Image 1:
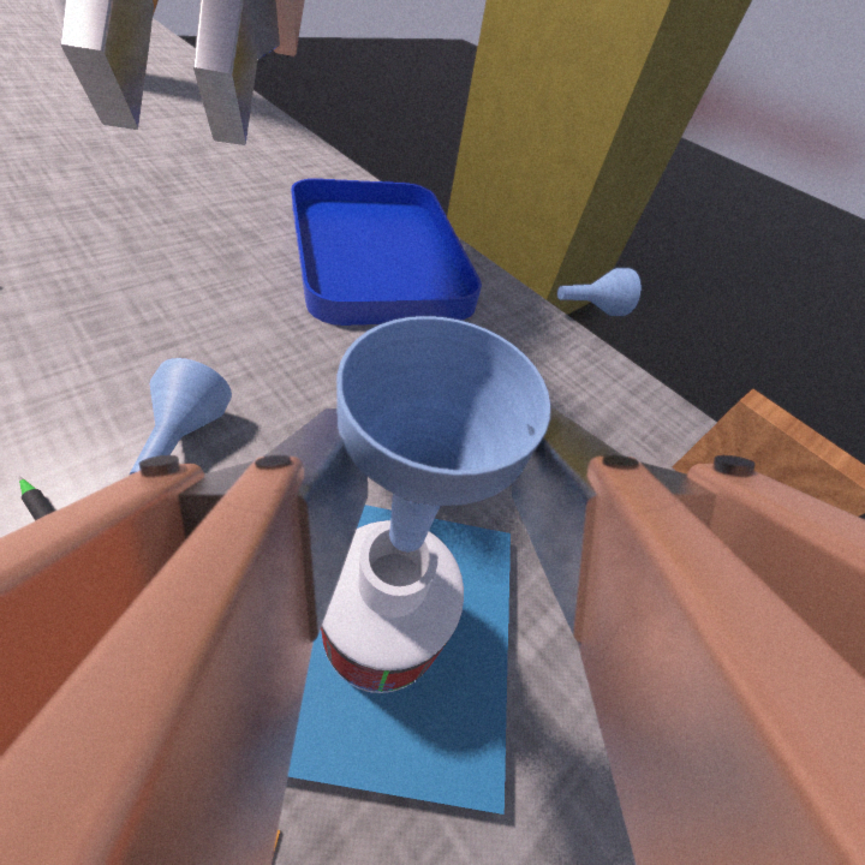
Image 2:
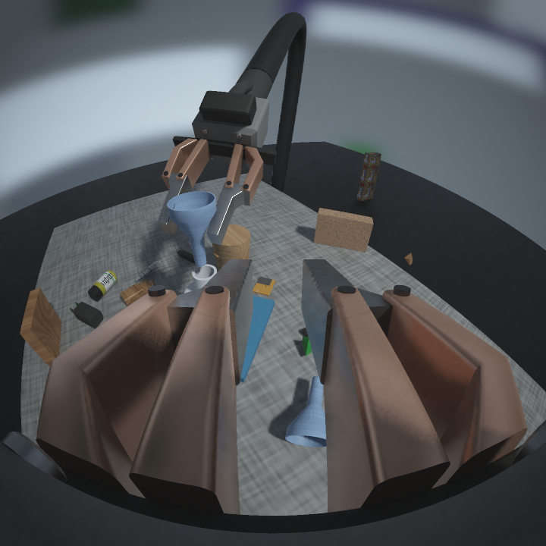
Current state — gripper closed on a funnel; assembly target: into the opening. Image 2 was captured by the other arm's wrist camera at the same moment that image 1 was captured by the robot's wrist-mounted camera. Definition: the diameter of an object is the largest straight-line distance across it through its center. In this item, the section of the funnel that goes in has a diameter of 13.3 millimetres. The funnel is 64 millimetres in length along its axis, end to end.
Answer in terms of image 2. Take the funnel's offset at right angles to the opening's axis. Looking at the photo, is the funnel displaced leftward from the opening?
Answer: Yes

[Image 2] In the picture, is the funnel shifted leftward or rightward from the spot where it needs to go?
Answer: It's shifted leftward.

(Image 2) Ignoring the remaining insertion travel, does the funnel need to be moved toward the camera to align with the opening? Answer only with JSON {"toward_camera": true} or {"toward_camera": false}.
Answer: {"toward_camera": false}

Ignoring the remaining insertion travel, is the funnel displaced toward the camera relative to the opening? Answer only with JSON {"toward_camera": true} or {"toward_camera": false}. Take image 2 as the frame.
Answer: {"toward_camera": true}

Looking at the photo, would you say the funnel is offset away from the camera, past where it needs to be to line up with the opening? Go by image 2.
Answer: No
